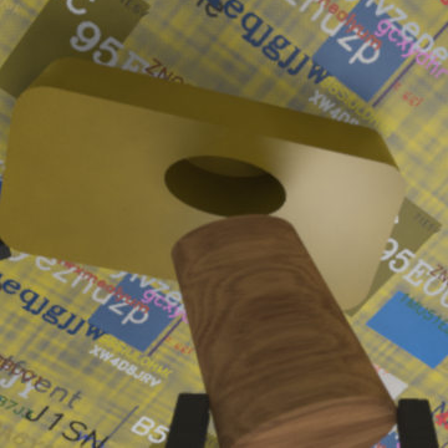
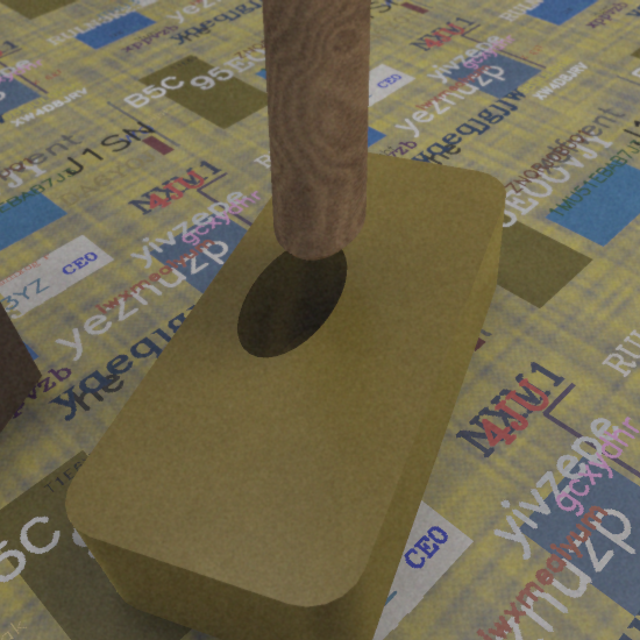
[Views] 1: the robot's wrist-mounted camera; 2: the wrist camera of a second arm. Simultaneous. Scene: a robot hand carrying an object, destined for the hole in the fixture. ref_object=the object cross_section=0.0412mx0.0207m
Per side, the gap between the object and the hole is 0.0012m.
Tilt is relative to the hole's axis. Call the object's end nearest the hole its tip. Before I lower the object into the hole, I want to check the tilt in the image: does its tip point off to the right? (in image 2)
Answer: No

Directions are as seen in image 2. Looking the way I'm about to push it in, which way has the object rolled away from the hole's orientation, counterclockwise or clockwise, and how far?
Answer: Counterclockwise, 15°.

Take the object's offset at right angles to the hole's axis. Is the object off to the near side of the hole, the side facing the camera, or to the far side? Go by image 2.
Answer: far

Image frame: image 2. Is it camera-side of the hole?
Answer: No.

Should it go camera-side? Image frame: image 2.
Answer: Yes.

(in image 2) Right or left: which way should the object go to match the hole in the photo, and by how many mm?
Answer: Left, 9 mm

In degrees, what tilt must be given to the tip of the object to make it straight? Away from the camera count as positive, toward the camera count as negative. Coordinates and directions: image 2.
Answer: +13°

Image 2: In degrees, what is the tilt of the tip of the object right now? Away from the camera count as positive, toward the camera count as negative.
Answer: -13°

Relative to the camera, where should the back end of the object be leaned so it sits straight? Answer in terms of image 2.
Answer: Toward the camera
